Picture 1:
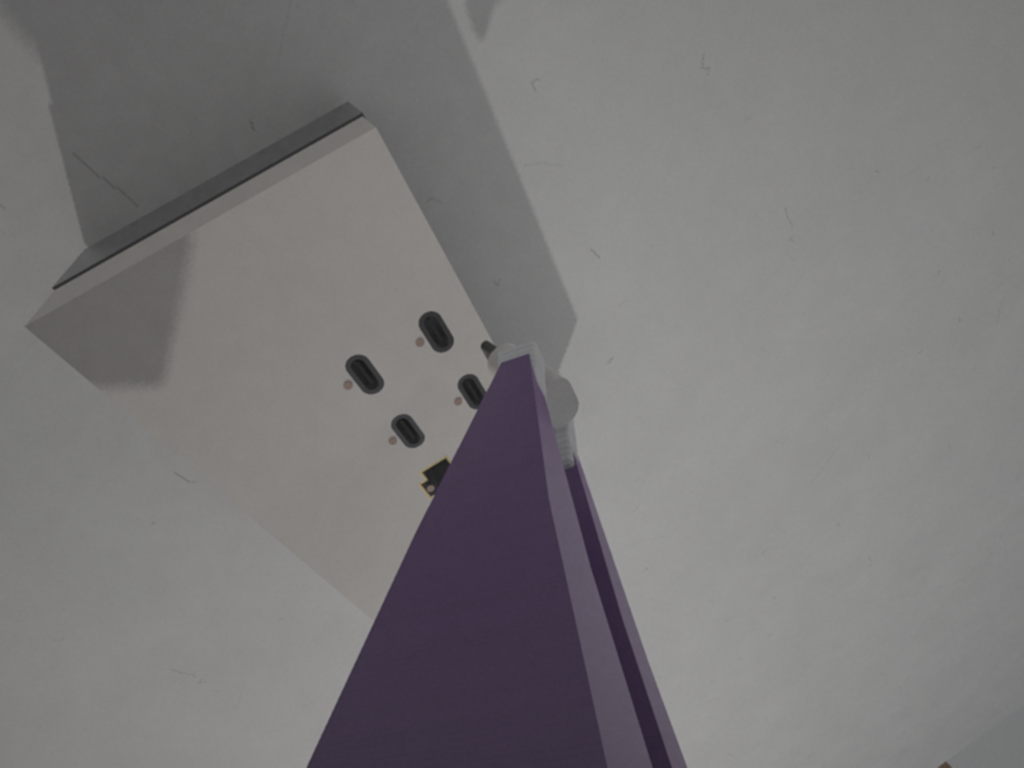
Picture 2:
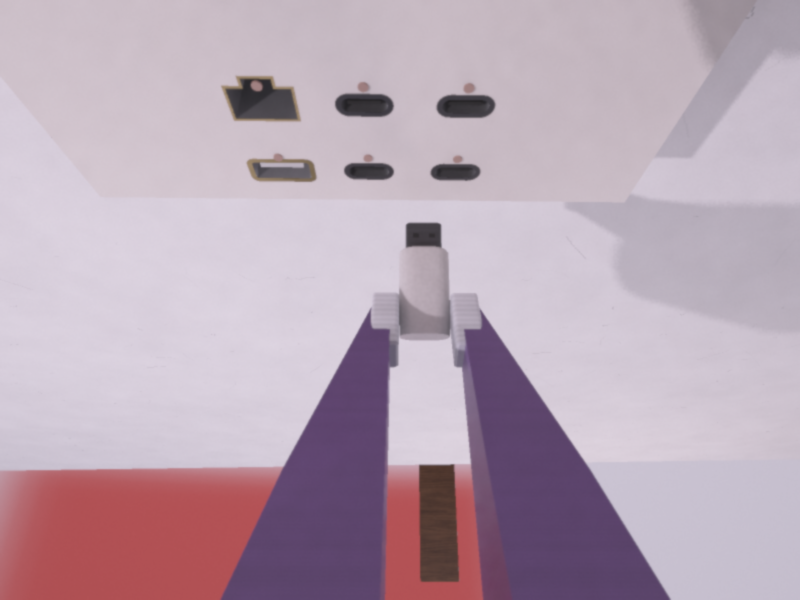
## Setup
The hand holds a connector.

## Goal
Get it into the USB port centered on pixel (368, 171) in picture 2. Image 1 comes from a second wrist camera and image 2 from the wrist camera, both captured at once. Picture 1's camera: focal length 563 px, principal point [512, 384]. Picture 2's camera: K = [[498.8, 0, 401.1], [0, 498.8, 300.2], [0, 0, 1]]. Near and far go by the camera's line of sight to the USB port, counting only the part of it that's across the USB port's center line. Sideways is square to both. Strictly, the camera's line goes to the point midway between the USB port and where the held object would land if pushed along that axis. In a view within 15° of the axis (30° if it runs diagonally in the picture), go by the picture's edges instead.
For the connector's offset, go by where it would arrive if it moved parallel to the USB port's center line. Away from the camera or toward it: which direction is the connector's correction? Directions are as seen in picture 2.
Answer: Toward the camera.
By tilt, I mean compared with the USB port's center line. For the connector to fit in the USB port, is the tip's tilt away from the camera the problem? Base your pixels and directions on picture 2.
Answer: No
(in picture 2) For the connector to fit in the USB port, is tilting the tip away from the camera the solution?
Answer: Yes
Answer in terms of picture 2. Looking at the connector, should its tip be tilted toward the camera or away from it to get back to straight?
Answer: away
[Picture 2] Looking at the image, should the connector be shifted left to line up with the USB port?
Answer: Yes
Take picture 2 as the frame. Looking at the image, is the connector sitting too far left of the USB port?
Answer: No
